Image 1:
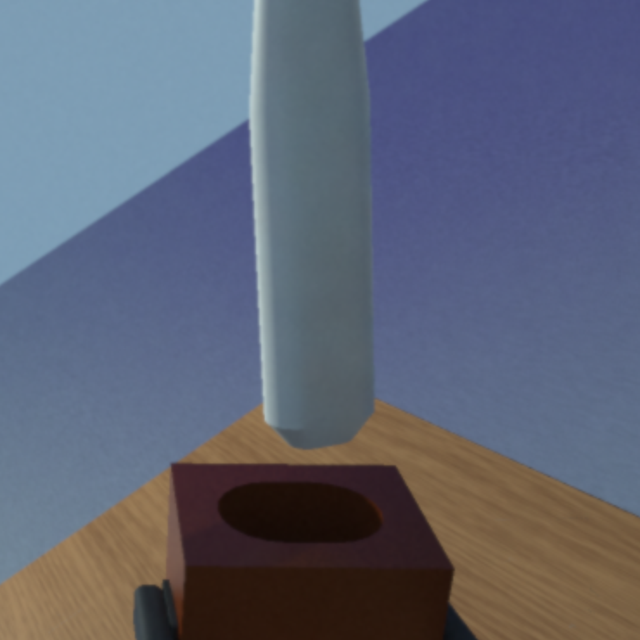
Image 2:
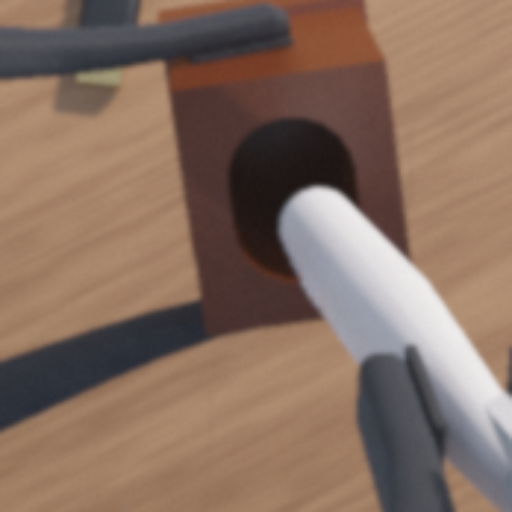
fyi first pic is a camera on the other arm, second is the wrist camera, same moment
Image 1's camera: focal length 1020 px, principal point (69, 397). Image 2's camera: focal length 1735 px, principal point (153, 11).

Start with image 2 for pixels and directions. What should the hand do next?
Tilt the grasped fork handle's tail end 7° to the left and 5° further from the camera, pivoting on its leading end. Twist it 15° clockwise, as seen from its tail end. Move the grasped fork handle 2.8 mm nearer to the camera. Then slide it straight in.
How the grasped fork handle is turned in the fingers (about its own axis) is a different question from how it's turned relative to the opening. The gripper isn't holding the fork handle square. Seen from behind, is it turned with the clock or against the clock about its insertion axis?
It's turned against the clock.
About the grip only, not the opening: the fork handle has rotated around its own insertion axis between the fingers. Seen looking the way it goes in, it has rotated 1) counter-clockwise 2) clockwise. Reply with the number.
1
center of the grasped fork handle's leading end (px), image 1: (320, 439)
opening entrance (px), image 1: (299, 510)
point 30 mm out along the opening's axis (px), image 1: (318, 319)
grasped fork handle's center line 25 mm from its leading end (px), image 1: (314, 271)
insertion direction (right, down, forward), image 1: [0.00, 0.91, 0.40]
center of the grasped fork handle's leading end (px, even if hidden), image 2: (321, 240)
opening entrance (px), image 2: (294, 200)
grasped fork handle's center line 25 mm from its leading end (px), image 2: (359, 286)
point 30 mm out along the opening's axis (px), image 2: (312, 276)
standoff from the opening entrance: 10.5 mm
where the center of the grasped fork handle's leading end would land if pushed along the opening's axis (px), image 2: (314, 215)
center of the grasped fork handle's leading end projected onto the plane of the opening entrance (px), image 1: (313, 502)
